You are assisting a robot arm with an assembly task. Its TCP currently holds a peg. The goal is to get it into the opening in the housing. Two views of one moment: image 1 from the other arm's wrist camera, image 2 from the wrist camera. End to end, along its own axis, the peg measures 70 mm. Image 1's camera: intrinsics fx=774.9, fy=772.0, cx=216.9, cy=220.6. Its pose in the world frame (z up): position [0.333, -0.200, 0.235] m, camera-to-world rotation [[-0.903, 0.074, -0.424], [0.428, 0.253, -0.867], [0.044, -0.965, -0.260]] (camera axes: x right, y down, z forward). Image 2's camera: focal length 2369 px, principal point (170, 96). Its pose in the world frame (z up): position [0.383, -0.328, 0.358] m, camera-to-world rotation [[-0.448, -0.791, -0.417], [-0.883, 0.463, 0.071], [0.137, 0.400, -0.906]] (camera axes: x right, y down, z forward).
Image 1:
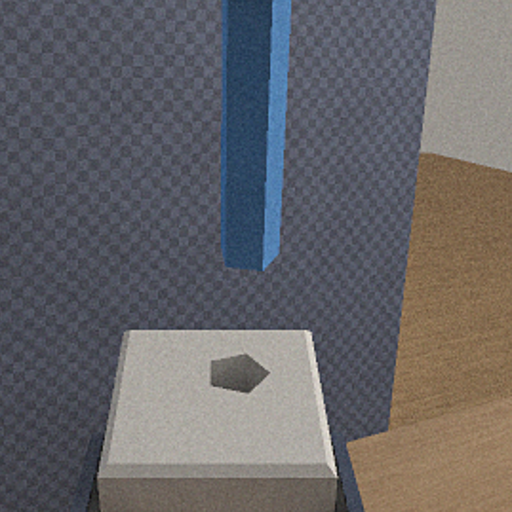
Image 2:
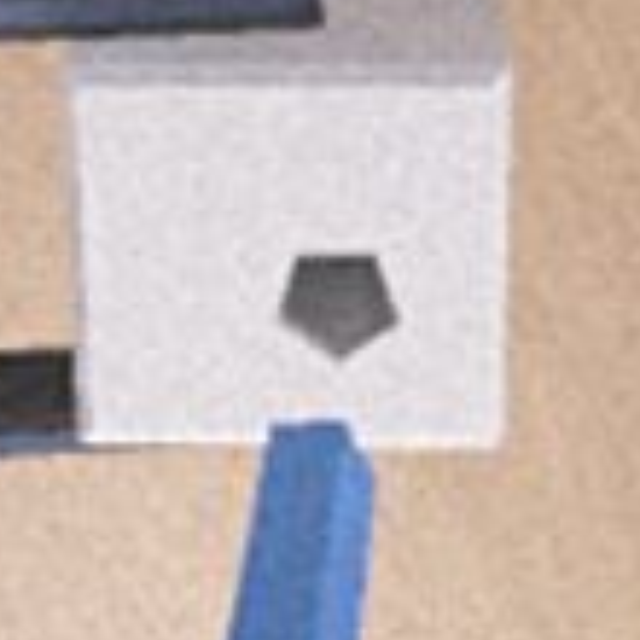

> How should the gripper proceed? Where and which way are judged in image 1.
Tilt the peg's rear end 3° away from the camera, pivoting on its tip. Roll it 7° clockwise, as seen from its rear end. Shift the peg 1.6 mm left and 1.4 mm away from the camera. Then guide it straight in.
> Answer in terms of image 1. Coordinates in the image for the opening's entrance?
(237, 373)
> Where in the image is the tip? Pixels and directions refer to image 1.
(248, 255)
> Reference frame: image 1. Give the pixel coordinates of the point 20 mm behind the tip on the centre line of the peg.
(250, 149)
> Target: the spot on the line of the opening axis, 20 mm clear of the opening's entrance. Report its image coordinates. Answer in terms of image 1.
(238, 283)
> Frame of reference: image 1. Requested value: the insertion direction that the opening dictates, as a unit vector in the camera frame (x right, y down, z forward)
[0.00, 0.89, 0.46]
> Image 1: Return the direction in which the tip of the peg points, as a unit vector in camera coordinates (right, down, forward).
[0.00, 0.86, 0.51]
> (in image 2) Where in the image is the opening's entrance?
(337, 304)
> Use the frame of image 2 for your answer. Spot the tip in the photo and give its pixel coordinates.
(314, 466)
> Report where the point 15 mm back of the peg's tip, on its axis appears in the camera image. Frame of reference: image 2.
(297, 567)
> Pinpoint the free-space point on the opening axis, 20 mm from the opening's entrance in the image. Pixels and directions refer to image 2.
(333, 410)
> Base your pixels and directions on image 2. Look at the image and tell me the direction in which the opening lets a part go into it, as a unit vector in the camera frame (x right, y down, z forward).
[0.08, -0.37, 0.93]
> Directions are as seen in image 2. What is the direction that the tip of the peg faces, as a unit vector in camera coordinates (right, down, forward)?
[0.14, -0.37, 0.92]
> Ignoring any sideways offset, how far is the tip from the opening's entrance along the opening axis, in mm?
26.6 mm
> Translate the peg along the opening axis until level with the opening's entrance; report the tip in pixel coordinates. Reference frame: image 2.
(321, 318)
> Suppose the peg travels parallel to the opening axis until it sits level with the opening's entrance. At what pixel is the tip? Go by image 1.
(245, 377)
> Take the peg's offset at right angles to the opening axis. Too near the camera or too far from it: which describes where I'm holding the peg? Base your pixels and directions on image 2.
Too far from it.
